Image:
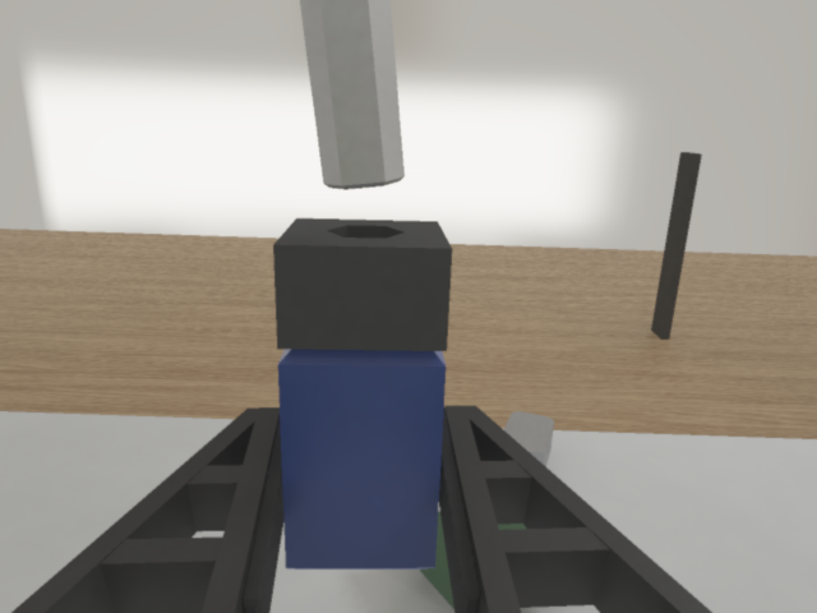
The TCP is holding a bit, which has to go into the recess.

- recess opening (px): (365, 231)
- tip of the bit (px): (364, 185)
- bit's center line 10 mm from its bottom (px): (354, 85)
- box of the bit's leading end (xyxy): [331, 180, 397, 189]
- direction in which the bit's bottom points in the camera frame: [0.08, 0.95, 0.30]
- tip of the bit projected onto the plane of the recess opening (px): (364, 239)
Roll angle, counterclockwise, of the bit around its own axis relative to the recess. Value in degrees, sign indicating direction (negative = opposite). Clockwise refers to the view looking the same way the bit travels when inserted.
1.0
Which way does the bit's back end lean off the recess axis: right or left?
left
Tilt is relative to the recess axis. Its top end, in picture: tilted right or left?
left
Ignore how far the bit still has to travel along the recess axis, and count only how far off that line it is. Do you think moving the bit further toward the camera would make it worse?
Yes
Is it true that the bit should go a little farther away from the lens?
Yes
